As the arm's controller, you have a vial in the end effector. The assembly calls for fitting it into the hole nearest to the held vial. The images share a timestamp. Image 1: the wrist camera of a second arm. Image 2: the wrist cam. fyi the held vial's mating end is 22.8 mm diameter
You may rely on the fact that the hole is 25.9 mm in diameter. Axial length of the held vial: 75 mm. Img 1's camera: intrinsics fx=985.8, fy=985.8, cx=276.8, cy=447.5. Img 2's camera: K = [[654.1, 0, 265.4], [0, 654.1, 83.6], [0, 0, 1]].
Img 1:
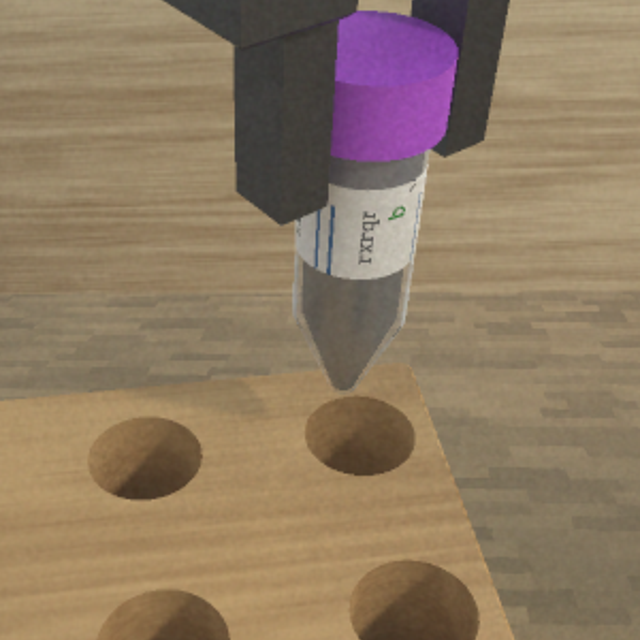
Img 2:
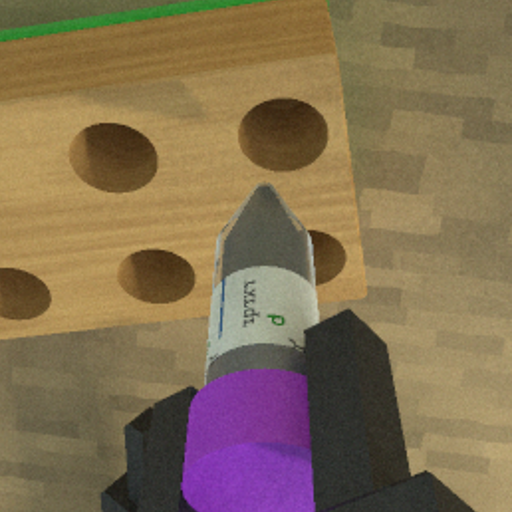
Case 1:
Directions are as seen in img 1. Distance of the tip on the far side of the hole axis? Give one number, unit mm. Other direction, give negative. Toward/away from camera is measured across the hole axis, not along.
-4.4

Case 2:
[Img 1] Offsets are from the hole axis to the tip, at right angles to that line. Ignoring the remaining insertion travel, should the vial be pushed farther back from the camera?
Yes.
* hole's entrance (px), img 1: (359, 434)
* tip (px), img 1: (342, 385)
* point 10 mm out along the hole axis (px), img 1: (363, 403)
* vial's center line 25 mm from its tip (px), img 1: (350, 293)
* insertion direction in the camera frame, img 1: [-0.02, 0.69, 0.73]
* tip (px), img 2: (264, 190)
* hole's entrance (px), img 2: (283, 136)
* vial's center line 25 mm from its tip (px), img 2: (264, 261)
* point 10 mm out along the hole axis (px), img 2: (284, 157)
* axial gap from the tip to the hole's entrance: 19.0 mm
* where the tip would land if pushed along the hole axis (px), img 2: (264, 146)
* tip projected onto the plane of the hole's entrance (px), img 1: (337, 445)
